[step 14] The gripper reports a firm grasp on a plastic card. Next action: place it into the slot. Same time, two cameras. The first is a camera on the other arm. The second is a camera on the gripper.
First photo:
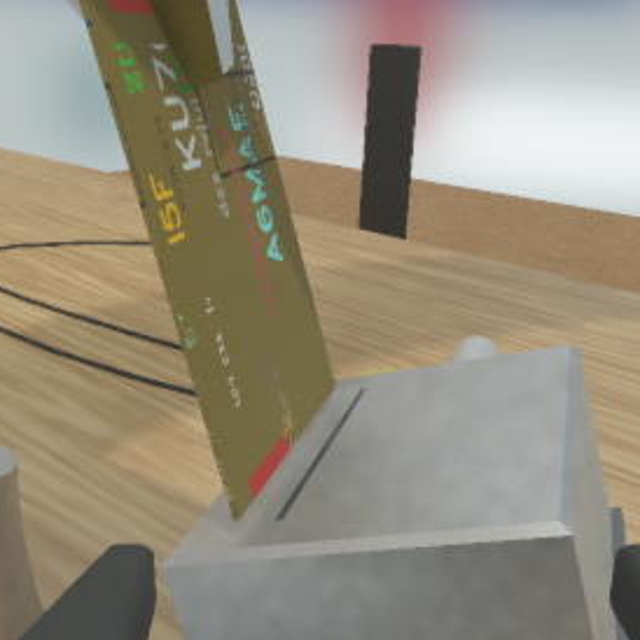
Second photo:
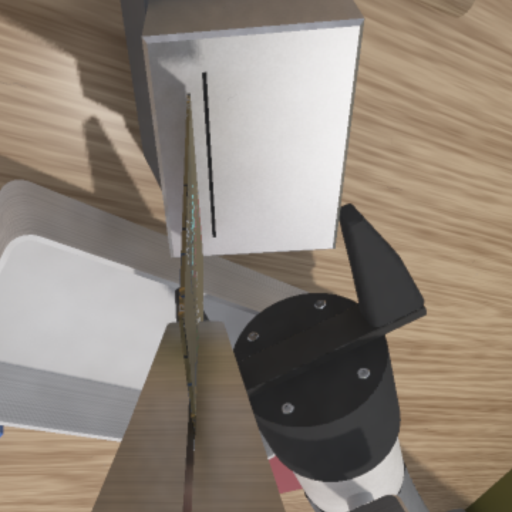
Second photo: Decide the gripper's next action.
Move the plastic card 4.2 mm right and 4.4 mm toward the camera. Then push it straight in.
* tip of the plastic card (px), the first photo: (293, 444)
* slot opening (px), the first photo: (327, 444)
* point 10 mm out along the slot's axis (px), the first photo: (313, 390)
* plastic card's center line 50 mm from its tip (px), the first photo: (212, 152)
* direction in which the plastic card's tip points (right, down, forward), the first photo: [0.25, 0.94, 0.22]
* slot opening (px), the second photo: (209, 164)
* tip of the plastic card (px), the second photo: (195, 181)
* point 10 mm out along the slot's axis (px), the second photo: (210, 181)
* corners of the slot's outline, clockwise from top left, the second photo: (202, 76), (206, 75), (216, 234), (212, 234)
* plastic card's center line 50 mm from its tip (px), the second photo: (194, 292)
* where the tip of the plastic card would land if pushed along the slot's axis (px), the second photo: (195, 177)
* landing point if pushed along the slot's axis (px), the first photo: (296, 456)
